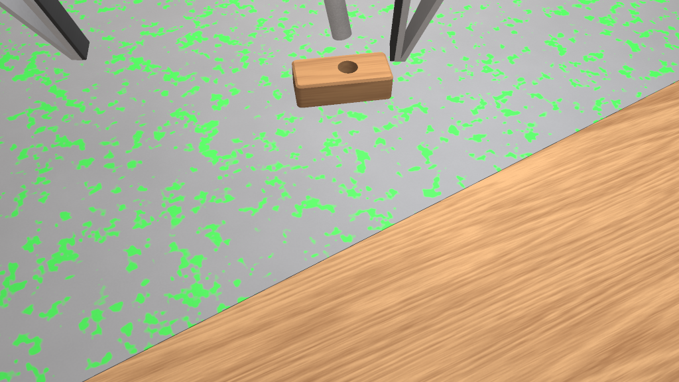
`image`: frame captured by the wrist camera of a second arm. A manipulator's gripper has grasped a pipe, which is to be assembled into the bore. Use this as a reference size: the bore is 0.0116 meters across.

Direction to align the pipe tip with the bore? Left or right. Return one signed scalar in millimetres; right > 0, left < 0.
3.7

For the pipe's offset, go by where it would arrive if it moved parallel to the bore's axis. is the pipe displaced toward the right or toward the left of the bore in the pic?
toward the left

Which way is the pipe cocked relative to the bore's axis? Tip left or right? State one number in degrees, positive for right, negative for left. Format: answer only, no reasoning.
12

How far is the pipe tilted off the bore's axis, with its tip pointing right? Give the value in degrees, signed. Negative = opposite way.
12

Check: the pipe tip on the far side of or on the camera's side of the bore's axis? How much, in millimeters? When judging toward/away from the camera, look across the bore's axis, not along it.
10.0 mm to the far side

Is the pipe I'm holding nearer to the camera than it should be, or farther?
It's farther than it should be.

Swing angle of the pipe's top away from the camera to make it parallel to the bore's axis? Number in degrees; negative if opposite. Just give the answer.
-3

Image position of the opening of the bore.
(347, 67)

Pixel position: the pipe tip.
(342, 34)

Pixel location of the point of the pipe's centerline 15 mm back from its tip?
(336, 11)

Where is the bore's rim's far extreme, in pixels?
(347, 60)

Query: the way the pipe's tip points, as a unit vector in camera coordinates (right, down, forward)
[0.19, 0.67, 0.72]

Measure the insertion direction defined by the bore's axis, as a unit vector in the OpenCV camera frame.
[-0.01, 0.64, 0.77]

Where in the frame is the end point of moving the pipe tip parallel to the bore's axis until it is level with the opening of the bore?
(341, 56)

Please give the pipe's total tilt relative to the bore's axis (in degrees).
12
